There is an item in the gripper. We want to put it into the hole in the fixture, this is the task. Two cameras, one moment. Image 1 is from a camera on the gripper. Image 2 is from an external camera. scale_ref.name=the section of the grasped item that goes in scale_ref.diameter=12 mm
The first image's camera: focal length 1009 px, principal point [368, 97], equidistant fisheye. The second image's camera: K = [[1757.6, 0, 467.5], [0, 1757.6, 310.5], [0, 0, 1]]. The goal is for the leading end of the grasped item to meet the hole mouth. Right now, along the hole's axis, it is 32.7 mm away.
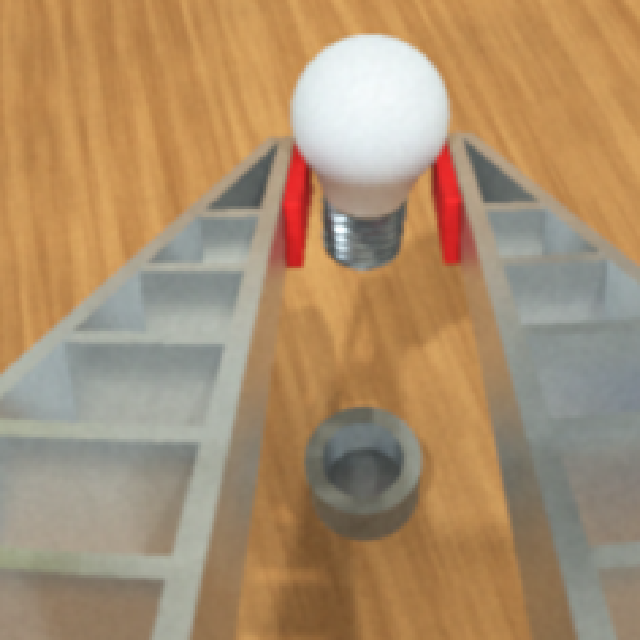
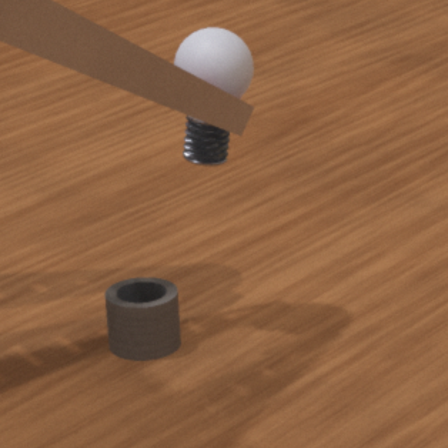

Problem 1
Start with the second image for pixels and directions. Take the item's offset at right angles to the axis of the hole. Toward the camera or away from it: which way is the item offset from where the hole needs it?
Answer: Away
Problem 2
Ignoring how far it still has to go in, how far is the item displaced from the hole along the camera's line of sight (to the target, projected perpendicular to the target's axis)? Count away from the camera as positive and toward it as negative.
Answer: +10.2 mm
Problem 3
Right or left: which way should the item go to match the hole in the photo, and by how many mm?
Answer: Left, 18.5 mm
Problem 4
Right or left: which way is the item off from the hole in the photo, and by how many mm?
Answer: Right, 18.5 mm
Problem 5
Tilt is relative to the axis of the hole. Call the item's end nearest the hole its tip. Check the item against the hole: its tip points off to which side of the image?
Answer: Left
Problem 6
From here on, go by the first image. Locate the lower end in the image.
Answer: [362, 241]
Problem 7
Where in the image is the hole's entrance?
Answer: [362, 459]
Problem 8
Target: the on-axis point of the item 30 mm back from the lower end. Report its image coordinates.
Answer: [372, 84]
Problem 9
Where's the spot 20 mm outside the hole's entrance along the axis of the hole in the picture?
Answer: [359, 410]
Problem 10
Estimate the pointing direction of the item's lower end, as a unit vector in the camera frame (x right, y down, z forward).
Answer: [-0.05, 0.75, 0.66]
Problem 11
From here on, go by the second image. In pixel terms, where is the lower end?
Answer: [204, 158]
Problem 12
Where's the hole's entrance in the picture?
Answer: [141, 292]
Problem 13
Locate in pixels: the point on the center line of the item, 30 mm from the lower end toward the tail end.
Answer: [215, 48]
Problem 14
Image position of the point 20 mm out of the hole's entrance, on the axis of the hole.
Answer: [136, 222]
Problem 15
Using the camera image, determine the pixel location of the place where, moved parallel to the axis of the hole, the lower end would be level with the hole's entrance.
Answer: [210, 272]
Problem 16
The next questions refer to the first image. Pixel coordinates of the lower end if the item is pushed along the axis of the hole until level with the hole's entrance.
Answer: [366, 345]
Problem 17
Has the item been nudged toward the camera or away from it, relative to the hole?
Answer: Away from it
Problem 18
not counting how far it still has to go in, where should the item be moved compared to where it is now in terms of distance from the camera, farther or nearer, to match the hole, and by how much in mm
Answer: nearer, 21.0 mm
